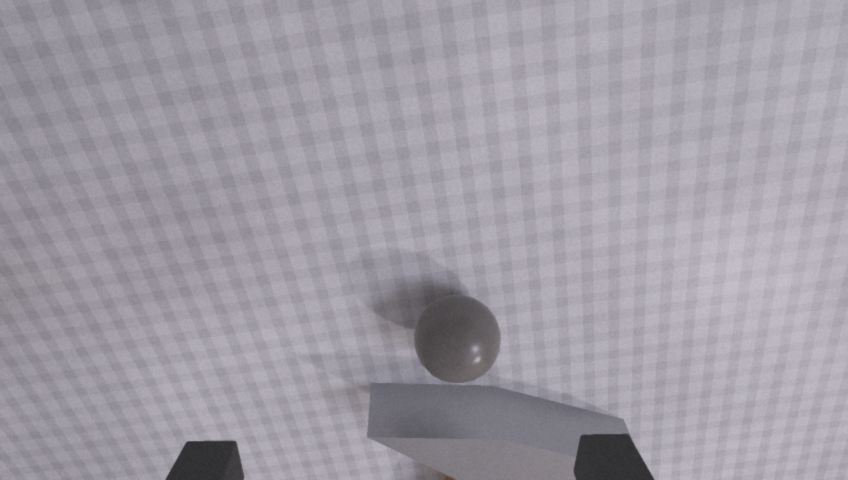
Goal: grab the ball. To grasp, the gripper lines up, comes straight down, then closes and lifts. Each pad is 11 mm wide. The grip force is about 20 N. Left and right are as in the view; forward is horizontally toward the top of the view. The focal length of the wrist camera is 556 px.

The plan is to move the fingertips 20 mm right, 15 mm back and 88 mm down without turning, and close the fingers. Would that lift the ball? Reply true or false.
false

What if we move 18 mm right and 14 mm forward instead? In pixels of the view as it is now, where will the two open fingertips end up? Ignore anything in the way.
(327, 406) and (681, 400)

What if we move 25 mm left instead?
(108, 463) and (448, 457)

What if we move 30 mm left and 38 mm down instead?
(161, 339) and (421, 336)

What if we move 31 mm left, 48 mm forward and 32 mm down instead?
(91, 170) and (416, 169)
